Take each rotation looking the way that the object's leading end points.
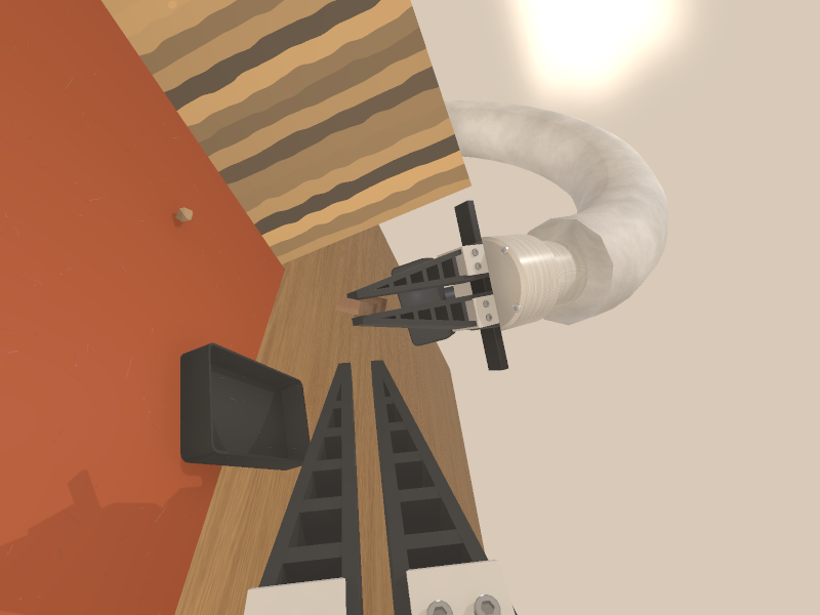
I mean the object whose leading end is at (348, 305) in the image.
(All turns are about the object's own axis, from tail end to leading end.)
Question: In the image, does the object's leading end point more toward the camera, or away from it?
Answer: toward
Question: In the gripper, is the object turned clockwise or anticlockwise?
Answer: anticlockwise
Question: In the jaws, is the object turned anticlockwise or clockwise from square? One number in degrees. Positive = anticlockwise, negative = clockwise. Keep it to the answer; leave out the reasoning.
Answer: 24.3
